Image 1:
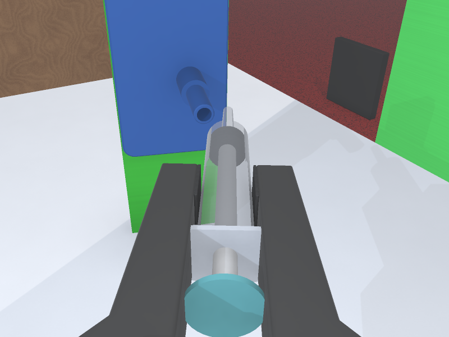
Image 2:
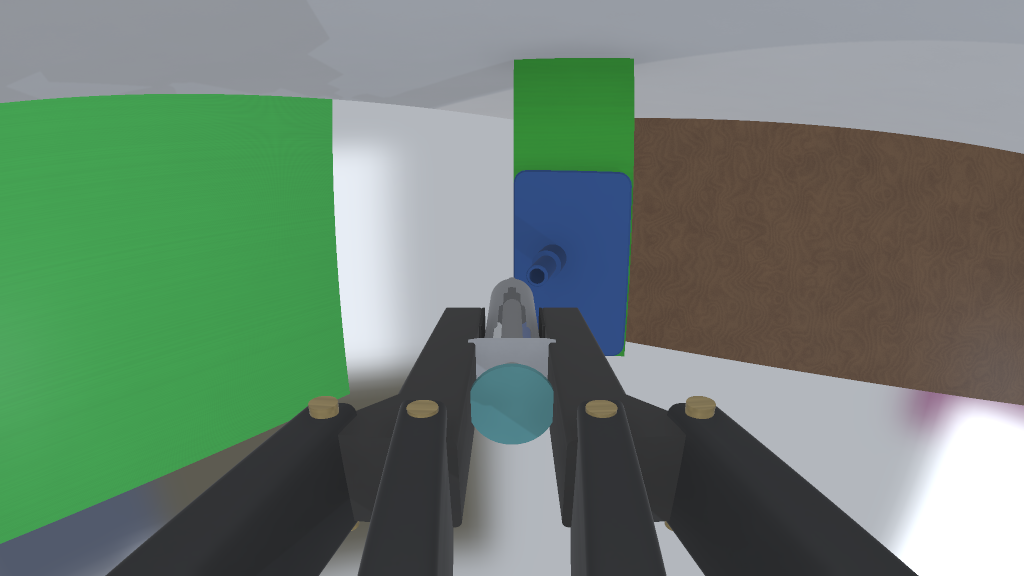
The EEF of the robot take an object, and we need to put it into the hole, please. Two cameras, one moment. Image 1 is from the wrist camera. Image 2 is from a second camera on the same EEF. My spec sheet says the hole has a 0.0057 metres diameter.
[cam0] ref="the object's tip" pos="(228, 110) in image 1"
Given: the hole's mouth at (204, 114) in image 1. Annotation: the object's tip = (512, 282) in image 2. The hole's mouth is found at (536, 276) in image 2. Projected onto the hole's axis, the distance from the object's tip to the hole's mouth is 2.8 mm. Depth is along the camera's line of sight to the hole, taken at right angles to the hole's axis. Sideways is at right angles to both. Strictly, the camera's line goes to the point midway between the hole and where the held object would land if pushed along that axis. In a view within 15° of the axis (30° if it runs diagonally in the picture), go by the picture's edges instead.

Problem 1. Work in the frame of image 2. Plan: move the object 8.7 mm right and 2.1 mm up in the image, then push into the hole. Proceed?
Not yet. Tilt the object's rear end 13° left, pivoting on its tip. Then make that move, and guide it straight in.
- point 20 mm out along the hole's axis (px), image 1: (214, 138)
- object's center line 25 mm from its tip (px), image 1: (227, 141)
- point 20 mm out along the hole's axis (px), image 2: (525, 288)
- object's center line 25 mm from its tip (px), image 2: (512, 301)
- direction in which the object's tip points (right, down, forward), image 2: [0.00, -0.25, 0.97]
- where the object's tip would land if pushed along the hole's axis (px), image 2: (513, 280)
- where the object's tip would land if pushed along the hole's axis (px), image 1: (226, 107)
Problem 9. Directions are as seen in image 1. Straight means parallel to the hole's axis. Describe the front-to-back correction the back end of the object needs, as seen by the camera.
Leaning away from the camera
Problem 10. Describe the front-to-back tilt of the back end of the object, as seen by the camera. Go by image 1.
Leaning toward the camera
